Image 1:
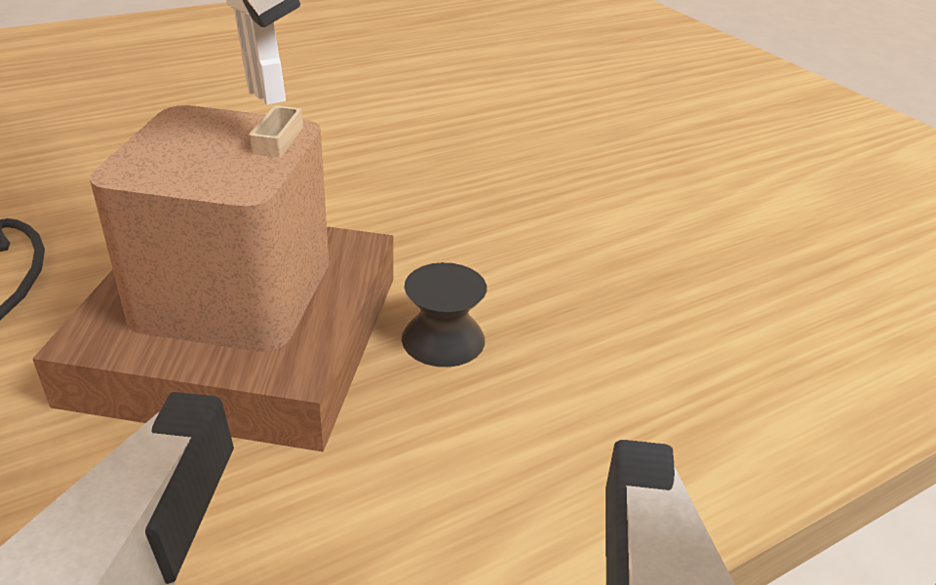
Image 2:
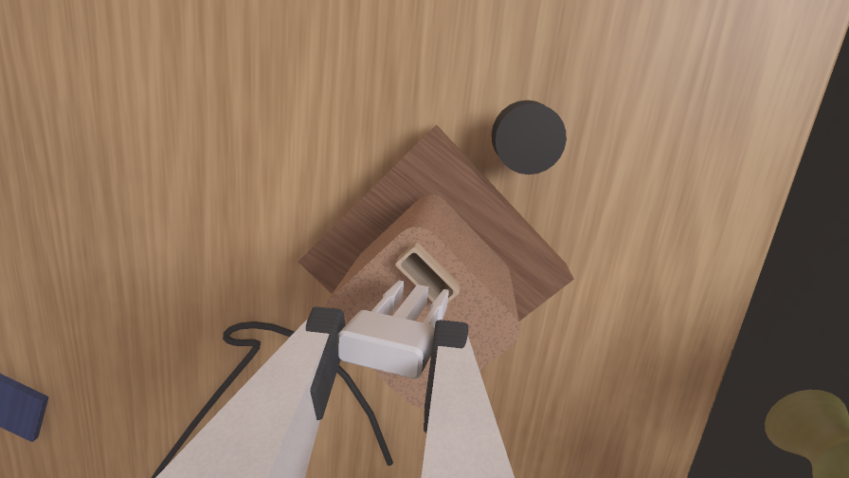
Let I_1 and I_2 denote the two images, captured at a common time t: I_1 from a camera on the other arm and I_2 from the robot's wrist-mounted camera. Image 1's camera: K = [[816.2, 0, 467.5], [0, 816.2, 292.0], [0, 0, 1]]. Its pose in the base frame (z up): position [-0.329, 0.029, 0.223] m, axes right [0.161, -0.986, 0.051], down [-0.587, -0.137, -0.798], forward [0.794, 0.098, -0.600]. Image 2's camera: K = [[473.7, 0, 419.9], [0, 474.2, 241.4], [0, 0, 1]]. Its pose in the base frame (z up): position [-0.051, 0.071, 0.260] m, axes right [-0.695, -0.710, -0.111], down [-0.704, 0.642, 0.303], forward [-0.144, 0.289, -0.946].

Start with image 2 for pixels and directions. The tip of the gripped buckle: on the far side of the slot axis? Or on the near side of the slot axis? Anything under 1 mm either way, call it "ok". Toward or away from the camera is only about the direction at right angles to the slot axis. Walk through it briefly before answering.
Image 2: tip at (422, 293), slot at (427, 278)
Image 1: tip at (266, 96), slot at (276, 121)
Let g be the gap along the axis, d the offset away from image 2's camera, and s the offset to the right in image 2
s ≈ -0.3 mm
In image 2 it looks 5.5 mm out along the axis: 0.39 g + 0.92 d = 5.5
In image 1 it looks 8.0 mm out along the axis: 0.91 g - 0.07 d - 0.42 s = 8.0
Solving: g = 8.8 mm, d = 2.2 mm
Answer: Far side
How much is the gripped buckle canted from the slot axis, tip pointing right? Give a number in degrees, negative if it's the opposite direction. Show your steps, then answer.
Tip at (422, 293)
30 mm back along its center line: (393, 333)
If it were straight, that would be at (411, 336)
The difference has a component of 17.8 px left
At about 3.45 px/mm, that's 17.8 / 3.45 = 5.2 mm
Its back end leans asin(5.2 / 30) = 10° that way, so its tip points right
Answer: 10
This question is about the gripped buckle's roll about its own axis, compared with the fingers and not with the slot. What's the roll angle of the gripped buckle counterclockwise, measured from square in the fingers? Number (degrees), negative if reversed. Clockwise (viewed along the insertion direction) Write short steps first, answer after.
Across its tip, its midline runs from (397, 288) to (448, 298)
Square in the fingers, that would run from (397, 289) to (448, 298)
So it's rolled about 1° clockwise
Answer: -1
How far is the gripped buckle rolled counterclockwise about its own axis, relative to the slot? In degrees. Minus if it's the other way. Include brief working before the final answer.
Across its tip, its midline runs from (397, 288) to (448, 298)
Matched to the slot, that would run from (404, 274) to (440, 313)
So it's rolled about 41° counterclockwise
Answer: 41
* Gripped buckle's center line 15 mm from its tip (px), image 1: (259, 50)
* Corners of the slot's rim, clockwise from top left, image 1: (276, 107), (297, 109), (276, 136), (253, 133)
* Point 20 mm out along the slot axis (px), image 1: (270, 64)
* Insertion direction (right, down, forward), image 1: [-0.05, 0.80, 0.60]
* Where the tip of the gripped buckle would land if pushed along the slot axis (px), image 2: (425, 283)
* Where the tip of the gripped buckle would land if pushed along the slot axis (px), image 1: (269, 121)
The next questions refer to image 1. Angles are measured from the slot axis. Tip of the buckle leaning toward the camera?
Yes
